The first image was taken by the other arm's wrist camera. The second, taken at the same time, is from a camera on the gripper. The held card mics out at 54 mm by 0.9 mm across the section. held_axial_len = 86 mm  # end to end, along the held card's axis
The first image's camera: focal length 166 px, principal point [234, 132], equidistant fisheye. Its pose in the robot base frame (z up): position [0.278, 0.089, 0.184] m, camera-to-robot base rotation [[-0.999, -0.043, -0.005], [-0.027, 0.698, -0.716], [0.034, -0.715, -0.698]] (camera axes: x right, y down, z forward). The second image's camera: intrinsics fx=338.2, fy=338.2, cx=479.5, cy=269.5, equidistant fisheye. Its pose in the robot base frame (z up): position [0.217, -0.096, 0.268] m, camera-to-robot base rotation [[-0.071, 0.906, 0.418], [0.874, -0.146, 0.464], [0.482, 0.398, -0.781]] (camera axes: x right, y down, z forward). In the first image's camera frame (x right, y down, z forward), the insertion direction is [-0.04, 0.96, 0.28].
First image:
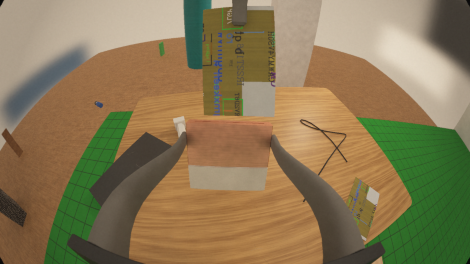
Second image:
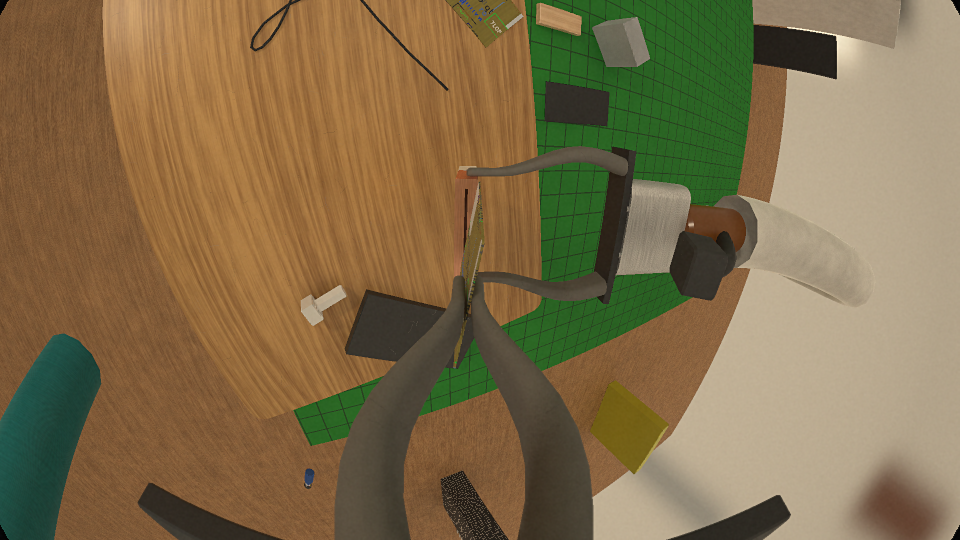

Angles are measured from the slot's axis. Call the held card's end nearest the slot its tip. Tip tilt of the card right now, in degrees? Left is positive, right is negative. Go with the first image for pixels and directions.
-3°

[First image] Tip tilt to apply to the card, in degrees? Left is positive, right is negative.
+3°

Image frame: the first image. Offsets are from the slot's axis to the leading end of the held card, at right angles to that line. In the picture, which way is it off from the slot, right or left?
right

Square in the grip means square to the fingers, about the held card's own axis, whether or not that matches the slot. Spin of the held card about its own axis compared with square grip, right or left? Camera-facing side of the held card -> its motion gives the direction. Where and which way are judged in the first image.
left

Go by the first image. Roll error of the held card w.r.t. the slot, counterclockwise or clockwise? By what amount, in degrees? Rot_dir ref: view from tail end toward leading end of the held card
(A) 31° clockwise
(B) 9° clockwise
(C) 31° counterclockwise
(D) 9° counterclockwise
B

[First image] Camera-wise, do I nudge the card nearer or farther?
farther

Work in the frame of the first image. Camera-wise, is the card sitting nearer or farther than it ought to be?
nearer
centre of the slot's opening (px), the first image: [229, 122]
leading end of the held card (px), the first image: [238, 115]
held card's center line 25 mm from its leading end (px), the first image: [238, 82]
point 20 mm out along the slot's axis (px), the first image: [230, 96]
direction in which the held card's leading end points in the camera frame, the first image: [0.01, 0.96, 0.28]
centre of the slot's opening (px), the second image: [465, 234]
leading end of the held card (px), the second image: [469, 226]
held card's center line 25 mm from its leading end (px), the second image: [469, 243]
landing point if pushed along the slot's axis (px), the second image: [469, 223]
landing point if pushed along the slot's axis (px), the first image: [237, 123]
